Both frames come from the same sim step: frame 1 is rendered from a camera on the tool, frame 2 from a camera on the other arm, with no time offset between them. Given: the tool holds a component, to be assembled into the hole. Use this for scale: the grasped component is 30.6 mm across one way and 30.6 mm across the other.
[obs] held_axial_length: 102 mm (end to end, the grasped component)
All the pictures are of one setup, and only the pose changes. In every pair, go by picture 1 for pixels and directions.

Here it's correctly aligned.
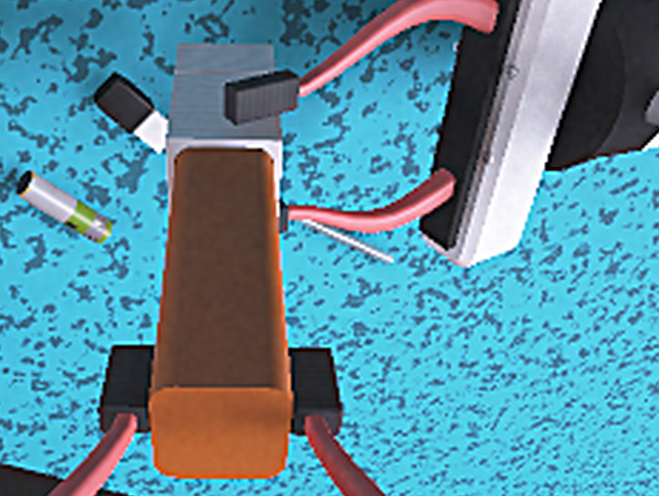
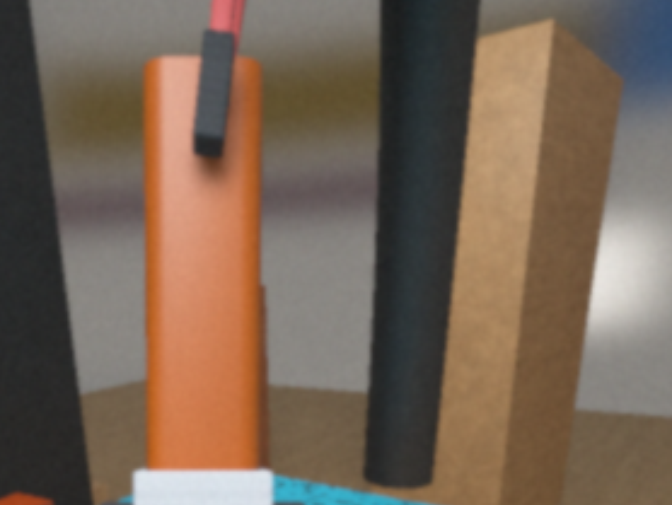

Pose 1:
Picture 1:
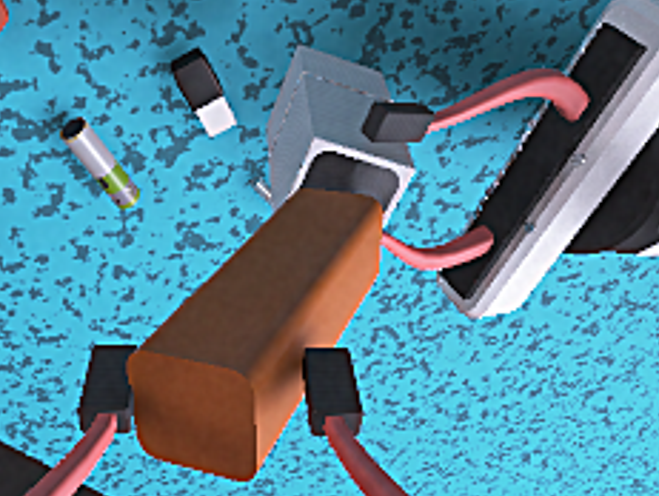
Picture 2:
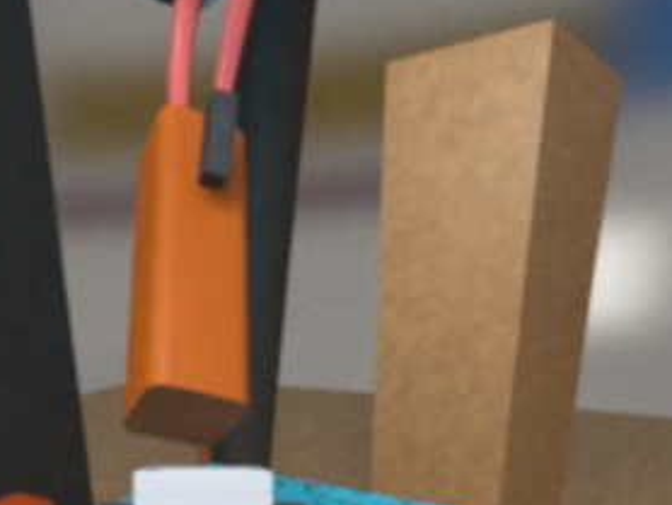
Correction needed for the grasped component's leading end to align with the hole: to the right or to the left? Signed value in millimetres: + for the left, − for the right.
-4.7

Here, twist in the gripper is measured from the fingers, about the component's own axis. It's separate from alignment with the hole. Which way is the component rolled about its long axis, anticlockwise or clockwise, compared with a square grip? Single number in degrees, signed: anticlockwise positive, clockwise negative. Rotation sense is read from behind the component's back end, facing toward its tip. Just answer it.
4

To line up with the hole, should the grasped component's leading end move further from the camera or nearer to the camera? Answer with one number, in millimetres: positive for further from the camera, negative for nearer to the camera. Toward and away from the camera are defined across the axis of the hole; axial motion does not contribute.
-3.4

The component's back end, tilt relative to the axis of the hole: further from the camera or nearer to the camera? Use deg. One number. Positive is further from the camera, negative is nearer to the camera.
-15

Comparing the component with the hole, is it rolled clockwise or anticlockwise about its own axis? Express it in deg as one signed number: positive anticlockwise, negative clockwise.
23

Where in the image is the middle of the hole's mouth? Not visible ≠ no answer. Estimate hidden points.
(342, 200)
